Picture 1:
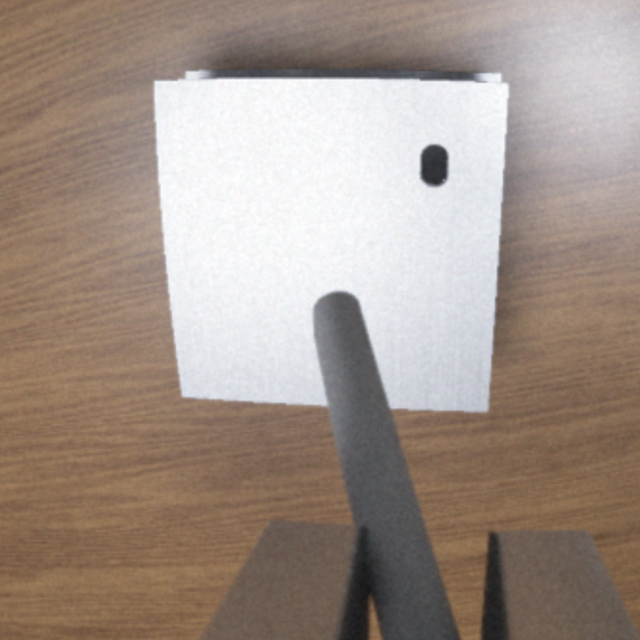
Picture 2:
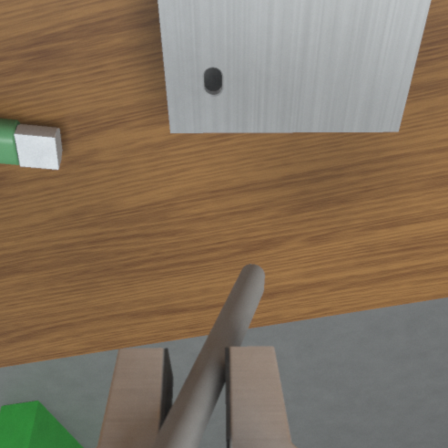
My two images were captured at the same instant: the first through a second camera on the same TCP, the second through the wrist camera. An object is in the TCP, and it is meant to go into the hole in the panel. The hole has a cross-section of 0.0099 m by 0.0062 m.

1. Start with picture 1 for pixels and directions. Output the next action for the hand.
Tilt the object's rear end 15° to the left and 17° toward the top of the picture, pivoting on its leading end. Shift the object 10 mm to the right and 1 mm toward the bottom of the picture. Then guide it straight in.
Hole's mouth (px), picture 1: [434, 165]
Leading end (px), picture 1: [336, 321]
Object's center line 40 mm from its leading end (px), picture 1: [414, 620]
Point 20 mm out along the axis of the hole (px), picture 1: [432, 186]
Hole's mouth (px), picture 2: [213, 82]
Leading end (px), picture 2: [252, 281]
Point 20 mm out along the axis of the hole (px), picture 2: [212, 116]
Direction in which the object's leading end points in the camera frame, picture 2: [0.25, -0.53, 0.81]
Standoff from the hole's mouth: 89 mm
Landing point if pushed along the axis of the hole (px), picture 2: [242, 83]
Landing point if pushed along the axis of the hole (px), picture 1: [391, 163]
